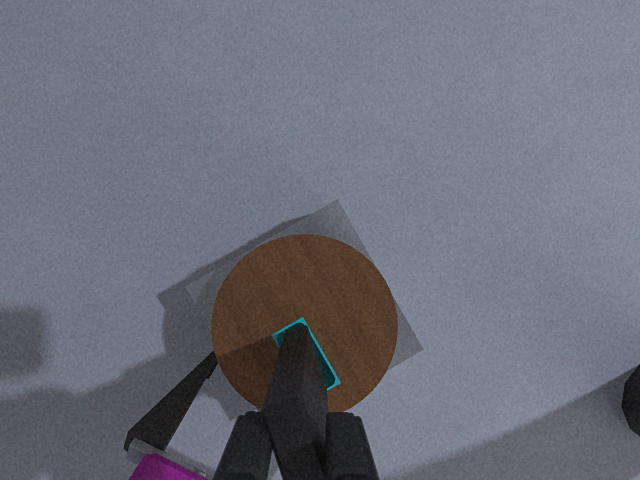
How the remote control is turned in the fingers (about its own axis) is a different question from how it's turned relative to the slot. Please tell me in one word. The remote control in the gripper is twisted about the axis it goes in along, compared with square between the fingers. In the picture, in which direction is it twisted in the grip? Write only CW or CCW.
CCW
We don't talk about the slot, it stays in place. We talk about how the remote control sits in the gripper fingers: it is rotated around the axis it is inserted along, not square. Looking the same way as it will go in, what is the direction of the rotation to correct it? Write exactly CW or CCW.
CW
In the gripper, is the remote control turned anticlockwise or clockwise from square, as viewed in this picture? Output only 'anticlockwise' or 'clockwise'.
anticlockwise
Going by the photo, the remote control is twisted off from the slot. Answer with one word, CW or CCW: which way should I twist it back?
CCW
